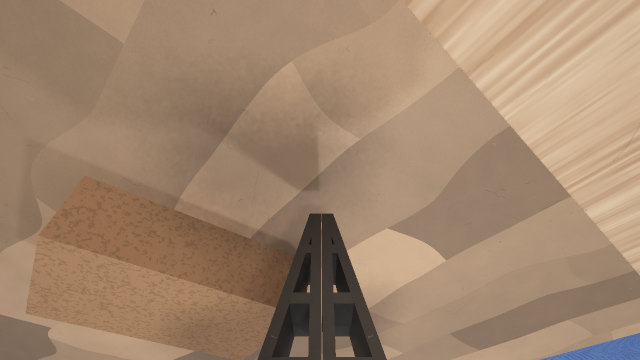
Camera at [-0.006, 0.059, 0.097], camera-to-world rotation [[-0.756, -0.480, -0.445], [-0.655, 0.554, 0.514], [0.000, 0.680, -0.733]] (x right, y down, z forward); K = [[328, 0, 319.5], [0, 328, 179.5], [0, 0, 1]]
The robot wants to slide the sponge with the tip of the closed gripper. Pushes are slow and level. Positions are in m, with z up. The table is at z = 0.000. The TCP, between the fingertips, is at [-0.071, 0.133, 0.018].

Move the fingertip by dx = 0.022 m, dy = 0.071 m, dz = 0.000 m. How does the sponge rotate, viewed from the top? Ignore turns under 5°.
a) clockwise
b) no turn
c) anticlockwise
b

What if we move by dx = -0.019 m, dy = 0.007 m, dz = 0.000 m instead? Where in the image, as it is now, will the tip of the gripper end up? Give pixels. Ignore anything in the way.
[345, 256]

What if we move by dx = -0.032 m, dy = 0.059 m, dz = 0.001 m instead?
[292, 311]

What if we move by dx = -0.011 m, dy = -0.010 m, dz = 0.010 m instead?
[361, 250]

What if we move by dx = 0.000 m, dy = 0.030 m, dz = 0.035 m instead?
[264, 350]

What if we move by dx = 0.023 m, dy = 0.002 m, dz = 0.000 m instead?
[268, 204]

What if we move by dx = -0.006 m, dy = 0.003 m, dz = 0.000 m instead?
[327, 238]
